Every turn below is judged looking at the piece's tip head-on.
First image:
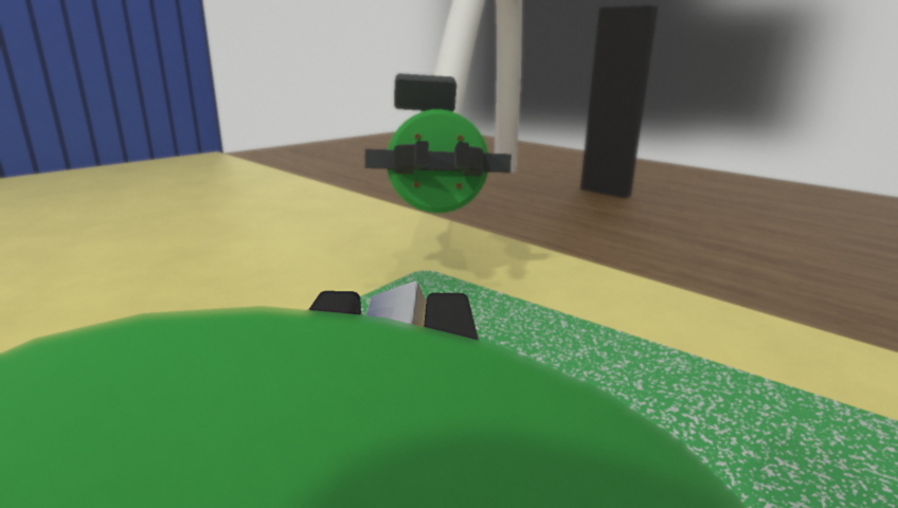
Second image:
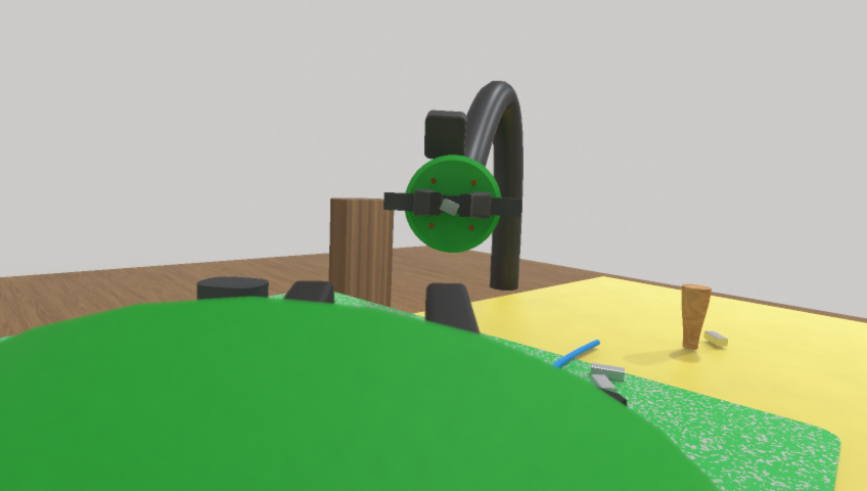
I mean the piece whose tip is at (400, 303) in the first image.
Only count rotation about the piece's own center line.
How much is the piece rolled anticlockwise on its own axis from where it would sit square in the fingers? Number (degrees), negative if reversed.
-22.1
